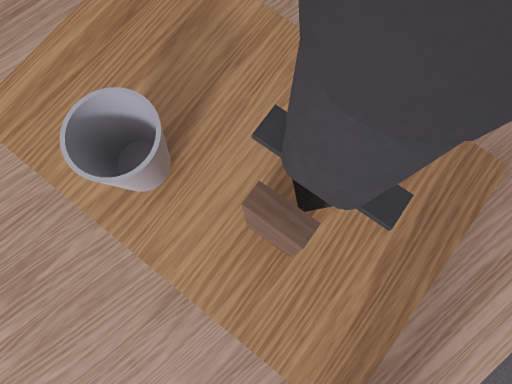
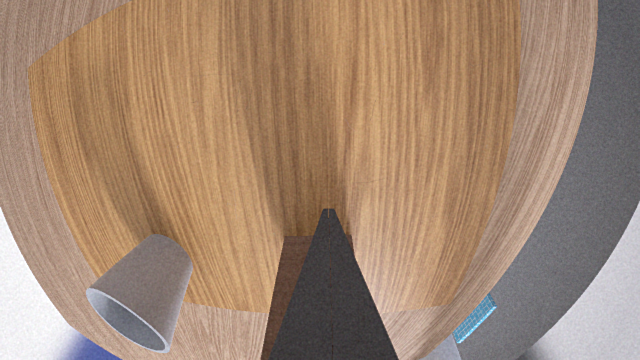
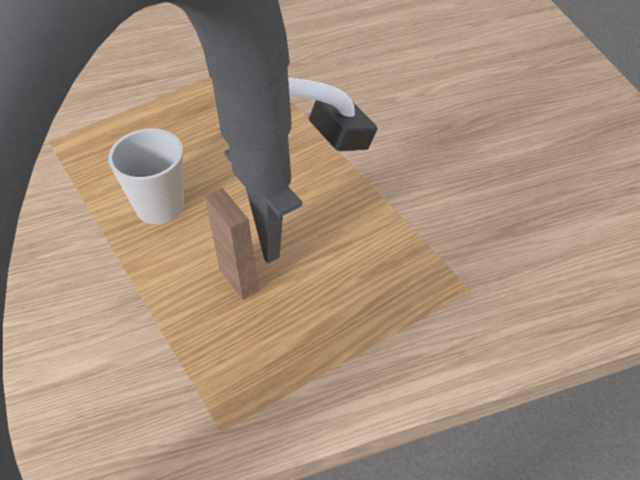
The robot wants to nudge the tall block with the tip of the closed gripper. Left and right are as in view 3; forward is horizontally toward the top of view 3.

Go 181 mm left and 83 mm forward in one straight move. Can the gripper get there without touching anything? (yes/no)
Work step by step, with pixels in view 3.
Path of the gripper's tip: (272, 259) to (97, 198)
Height above the table: 15 mm to 15 mm
After 33 mm, a finger hits the tall block at (223, 189).
Answer: no
